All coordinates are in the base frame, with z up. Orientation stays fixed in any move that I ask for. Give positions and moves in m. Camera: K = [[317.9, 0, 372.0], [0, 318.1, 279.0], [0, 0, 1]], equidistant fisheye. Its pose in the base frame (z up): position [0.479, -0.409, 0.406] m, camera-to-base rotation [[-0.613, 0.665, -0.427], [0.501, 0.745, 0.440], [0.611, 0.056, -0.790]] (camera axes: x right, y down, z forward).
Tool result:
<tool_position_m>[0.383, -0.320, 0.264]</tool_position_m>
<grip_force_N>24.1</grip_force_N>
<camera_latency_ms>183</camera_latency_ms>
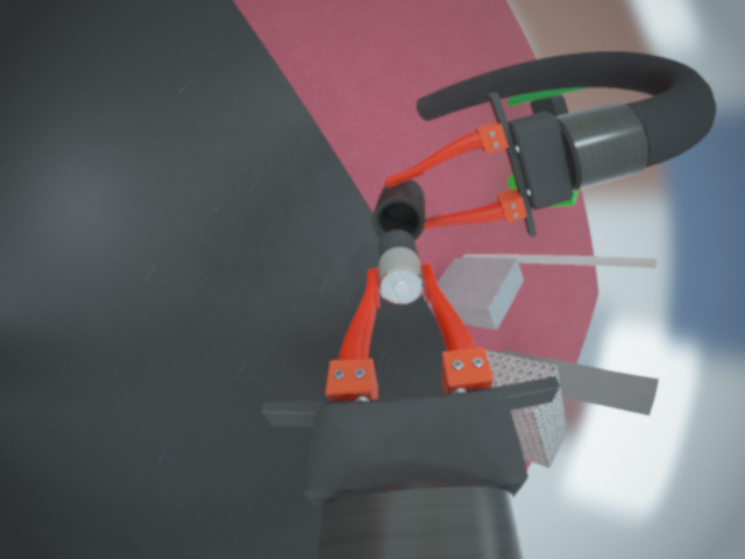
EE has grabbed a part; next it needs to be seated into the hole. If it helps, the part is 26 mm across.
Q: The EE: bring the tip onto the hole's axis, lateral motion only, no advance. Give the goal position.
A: [0.378, -0.335, 0.271]
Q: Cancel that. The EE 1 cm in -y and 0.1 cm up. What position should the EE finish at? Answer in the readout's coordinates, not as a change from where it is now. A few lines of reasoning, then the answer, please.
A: Now at [0.383, -0.320, 0.264]
Move by [0.000, -0.010, 0.001]
x: 0.383 + 0.000 = 0.383
y: -0.320 - 0.010 = -0.330
z: 0.264 + 0.001 = 0.265
=> [0.383, -0.330, 0.265]
